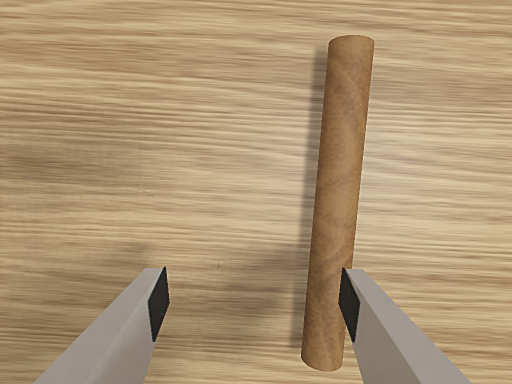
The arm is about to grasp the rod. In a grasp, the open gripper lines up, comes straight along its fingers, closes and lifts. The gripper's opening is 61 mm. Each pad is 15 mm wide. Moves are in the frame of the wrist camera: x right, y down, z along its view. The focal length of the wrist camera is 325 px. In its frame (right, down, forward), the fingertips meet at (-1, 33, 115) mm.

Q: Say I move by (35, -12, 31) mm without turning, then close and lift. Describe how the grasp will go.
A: It's held firmly, and lifts cleanly.

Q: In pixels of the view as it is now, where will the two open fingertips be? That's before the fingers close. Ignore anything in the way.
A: (263, 238) and (399, 238)

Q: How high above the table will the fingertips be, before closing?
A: 6 mm

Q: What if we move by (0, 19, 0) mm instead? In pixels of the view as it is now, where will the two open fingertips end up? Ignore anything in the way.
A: (168, 339) and (339, 340)

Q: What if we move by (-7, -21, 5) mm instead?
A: (151, 223) and (316, 224)

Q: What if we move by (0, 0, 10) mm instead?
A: (175, 277) and (333, 277)

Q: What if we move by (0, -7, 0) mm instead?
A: (168, 264) and (339, 265)
